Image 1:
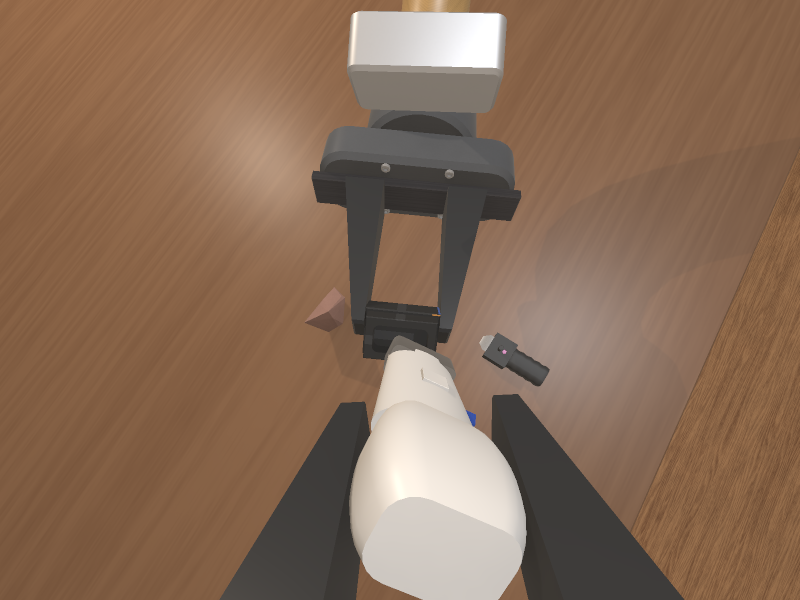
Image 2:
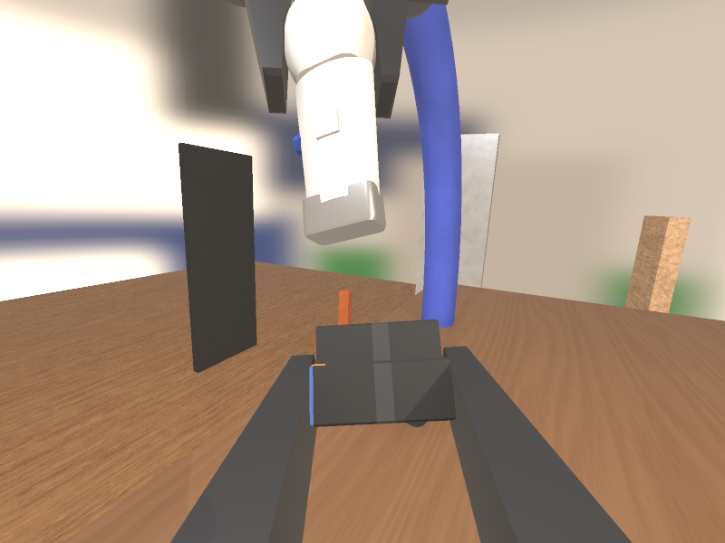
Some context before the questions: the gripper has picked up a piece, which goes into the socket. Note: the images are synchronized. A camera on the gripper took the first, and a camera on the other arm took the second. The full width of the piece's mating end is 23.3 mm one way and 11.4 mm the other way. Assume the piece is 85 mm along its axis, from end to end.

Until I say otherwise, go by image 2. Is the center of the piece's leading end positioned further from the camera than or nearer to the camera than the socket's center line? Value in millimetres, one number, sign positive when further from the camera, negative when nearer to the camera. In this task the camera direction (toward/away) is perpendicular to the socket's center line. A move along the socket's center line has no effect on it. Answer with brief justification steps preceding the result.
Image 2: tip at (345, 233), socket at (377, 327)
Image 1: tip at (418, 359), socket at (399, 341)
Let g be the gap along the axis, d the offset away from image 2's camera, and s the offset to the right in image 2
s ≈ -7.7 mm
In image 2 it looks 27.9 mm out along the axis: 0.99 g - 0.13 d = 27.9
In image 1 it looks 5.8 mm out along the axis: 0.33 g + 0.94 d + 0.06 s = 5.8
Solving: g = 27.8 mm, d = -3.1 mm
=> -3.1
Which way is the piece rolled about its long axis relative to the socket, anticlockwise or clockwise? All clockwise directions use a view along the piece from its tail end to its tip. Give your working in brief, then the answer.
Across its tip, its midline runs from (312, 241) to (380, 224)
Matched to the socket, that would run from (308, 237) to (382, 229)
So it's rolled about 21° clockwise
=> clockwise
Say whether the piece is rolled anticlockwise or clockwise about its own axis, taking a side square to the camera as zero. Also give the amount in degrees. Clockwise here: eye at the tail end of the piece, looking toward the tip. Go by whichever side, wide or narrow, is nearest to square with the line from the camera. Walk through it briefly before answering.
Across its tip, its midline runs from (312, 241) to (380, 224)
Square to the camera, that would run from (307, 236) to (382, 230)
So it's rolled about 24° clockwise
=> 24° clockwise
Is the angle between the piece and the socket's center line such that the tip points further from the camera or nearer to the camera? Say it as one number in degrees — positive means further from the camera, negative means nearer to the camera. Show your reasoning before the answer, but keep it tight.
Tip at (345, 233)
50 mm back along its center line: (333, 91)
If it were straight, that would be at (339, 93)
The difference has a component of 2.9 px nearer to the camera
At about 2.37 px/mm, that's 2.9 / 2.37 = 1.2 mm
Its tail end leans asin(1.2 / 50) = 1° that way, so its tip points further from the camera
=> 1
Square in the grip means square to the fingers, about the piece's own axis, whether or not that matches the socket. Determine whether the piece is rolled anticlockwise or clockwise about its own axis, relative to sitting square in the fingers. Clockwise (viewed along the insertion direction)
clockwise
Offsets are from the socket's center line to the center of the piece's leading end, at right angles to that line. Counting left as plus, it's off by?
7.7 mm
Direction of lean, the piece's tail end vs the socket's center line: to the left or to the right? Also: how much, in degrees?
2° left
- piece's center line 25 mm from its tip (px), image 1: (421, 388)
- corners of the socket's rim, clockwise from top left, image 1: (373, 324), (429, 330), (426, 357), (371, 351)
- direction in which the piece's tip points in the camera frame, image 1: [0.00, -0.22, 0.97]
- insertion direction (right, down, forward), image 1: [0.04, -0.24, 0.97]
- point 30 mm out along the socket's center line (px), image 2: (370, 228)
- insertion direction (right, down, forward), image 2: [0.05, 0.96, -0.26]
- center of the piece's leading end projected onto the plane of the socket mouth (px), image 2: (349, 327)
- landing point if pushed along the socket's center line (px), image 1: (418, 335)
